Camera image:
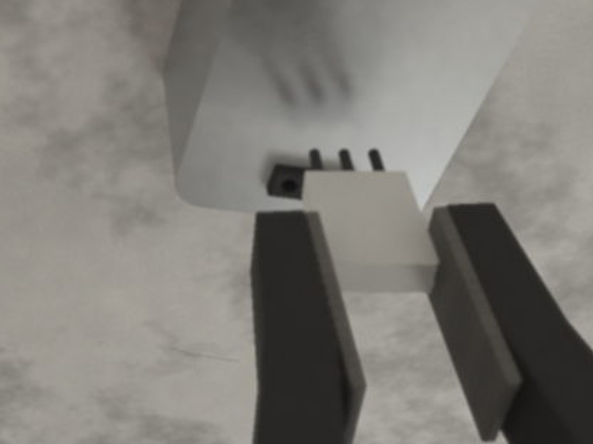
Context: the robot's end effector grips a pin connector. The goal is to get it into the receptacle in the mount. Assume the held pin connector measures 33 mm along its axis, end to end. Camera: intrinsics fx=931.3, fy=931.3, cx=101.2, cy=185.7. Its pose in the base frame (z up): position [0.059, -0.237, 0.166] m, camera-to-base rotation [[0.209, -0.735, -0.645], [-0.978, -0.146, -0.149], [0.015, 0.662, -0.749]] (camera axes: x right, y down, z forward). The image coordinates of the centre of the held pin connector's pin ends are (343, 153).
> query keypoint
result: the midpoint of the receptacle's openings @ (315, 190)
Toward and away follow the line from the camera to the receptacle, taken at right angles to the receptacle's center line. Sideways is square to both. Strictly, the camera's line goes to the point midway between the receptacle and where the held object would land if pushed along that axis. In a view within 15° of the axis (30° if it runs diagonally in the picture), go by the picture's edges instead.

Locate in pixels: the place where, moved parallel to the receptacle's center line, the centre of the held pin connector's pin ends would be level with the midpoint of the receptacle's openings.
(340, 143)
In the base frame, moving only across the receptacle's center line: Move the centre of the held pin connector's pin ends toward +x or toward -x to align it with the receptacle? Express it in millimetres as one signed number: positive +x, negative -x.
-11.4
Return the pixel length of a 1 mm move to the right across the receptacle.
5.6
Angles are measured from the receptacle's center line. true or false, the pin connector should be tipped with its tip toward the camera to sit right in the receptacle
true
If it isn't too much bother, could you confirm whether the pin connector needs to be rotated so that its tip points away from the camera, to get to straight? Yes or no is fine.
No
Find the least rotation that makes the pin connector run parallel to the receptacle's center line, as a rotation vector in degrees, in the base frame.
[5, -5, 0]
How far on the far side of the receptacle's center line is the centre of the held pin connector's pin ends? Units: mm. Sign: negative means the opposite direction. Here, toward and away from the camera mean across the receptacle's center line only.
-9.3
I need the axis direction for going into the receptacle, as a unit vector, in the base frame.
[0.00, 0.00, -1.00]
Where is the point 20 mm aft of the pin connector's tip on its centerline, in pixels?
(363, 223)
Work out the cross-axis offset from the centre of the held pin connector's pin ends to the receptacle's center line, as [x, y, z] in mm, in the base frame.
[-11.4, 0.4, 0.0]
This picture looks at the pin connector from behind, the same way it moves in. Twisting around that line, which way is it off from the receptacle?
Counterclockwise.
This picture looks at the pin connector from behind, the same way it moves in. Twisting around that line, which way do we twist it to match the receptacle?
Clockwise.
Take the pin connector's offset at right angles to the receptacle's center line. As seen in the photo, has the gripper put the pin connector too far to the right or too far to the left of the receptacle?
It has put it too far to the right.
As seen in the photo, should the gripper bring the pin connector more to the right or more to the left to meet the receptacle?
It should bring it more to the left.
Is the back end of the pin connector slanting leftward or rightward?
It slants leftward.
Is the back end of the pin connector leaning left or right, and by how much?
Left, 1.7°
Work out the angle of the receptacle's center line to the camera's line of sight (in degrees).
43.6
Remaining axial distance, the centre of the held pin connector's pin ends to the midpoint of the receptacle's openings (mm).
2.7 mm
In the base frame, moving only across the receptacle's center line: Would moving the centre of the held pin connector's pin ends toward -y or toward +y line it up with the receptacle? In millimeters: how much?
0.4 mm +y
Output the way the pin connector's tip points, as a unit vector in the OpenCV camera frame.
[0.06, -0.58, 0.81]
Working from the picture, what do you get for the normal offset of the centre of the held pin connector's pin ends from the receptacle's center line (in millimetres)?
11.4
